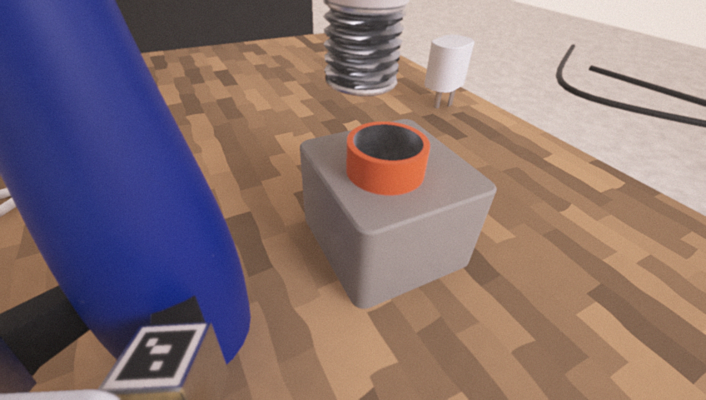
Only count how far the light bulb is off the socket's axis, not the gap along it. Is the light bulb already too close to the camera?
No
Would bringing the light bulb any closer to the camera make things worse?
No
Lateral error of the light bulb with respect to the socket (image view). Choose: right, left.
Left
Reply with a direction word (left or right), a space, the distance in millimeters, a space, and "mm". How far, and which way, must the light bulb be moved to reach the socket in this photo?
right 12 mm
